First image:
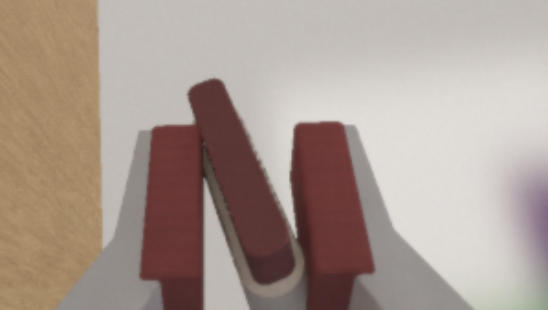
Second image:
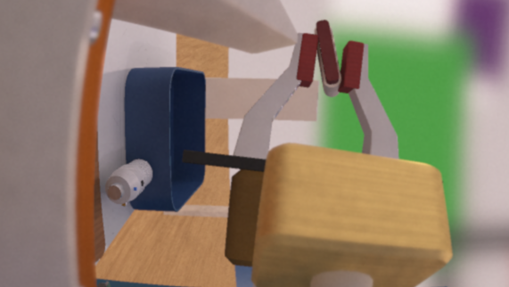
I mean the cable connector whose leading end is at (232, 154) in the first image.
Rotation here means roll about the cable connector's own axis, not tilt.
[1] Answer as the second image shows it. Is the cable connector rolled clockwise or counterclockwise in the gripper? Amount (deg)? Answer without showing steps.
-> Counterclockwise, 17°
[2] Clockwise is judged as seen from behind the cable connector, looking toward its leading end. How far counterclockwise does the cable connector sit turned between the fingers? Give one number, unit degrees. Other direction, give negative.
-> -17
